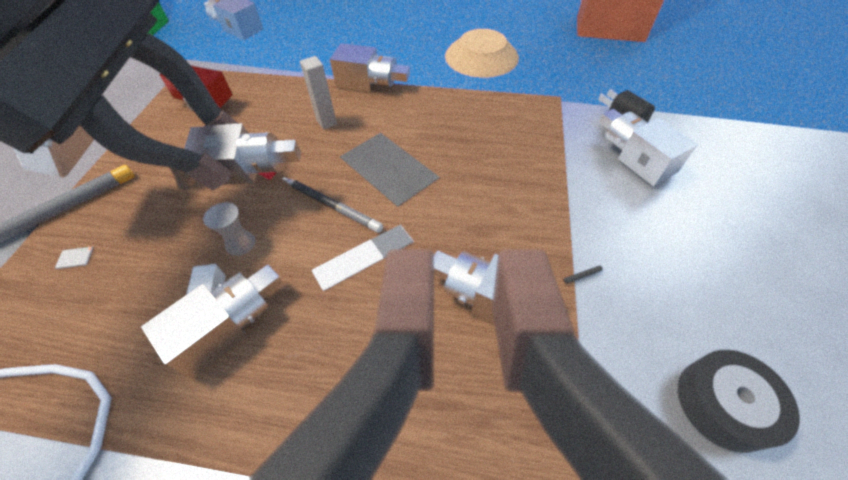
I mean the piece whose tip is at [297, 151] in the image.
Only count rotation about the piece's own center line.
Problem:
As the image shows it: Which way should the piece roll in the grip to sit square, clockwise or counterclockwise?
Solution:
Clockwise
